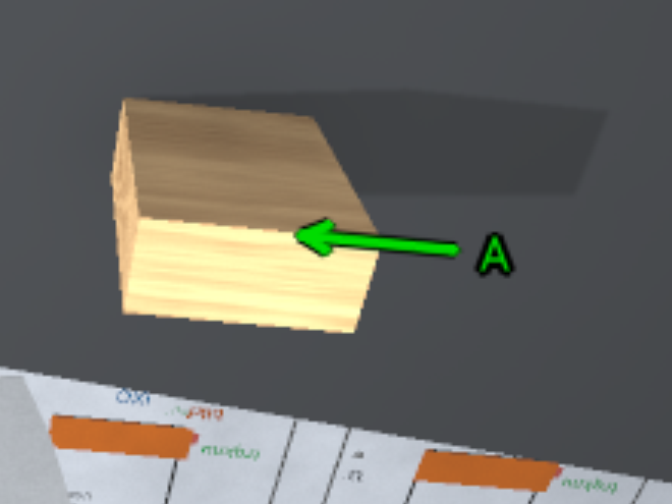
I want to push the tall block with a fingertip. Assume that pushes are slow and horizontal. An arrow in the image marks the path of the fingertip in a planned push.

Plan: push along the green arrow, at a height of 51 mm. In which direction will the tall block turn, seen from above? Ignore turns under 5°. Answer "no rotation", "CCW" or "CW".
no rotation
